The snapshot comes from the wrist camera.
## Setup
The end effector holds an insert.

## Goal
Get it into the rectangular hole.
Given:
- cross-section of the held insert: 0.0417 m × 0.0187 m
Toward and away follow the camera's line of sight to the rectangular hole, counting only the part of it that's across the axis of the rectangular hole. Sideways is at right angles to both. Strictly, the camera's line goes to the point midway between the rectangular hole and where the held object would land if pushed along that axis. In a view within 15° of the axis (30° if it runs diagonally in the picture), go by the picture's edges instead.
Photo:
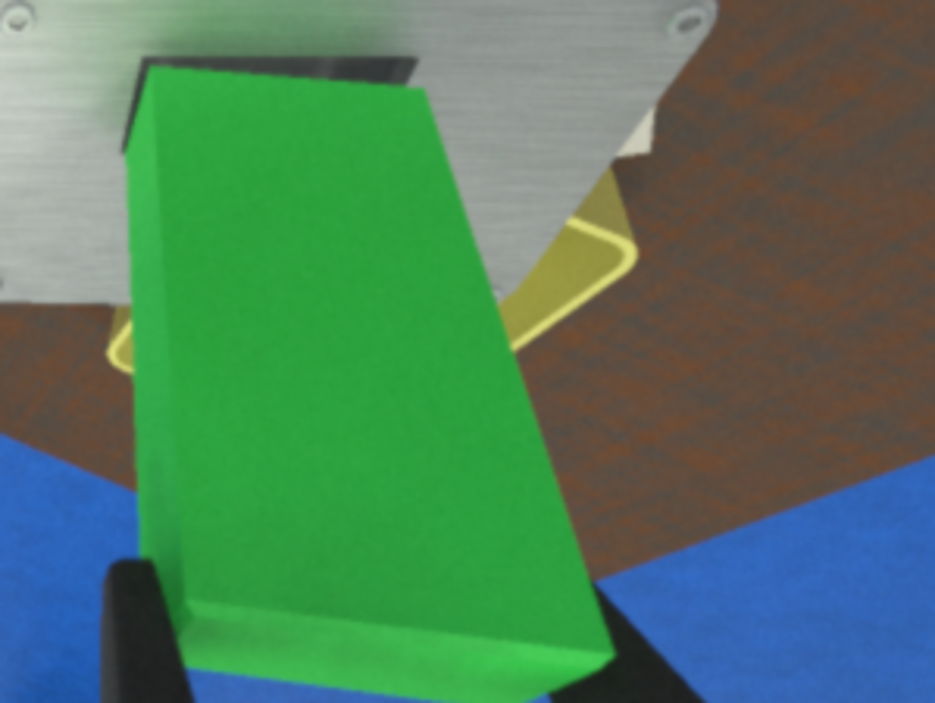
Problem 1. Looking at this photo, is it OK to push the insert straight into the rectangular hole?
Not yet. Swing the insert's back end 6° to the right, pivoting on its leading end. Then slide it straight in.
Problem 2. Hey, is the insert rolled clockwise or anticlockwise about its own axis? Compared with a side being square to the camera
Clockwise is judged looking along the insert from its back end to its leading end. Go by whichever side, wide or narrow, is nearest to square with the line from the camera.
Clockwise
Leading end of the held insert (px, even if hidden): x=265, y=118
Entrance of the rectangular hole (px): x=261, y=109
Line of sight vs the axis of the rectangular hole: 40°
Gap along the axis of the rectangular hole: 2.4 mm
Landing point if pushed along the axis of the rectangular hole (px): x=261, y=109
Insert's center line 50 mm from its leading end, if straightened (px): x=351, y=353
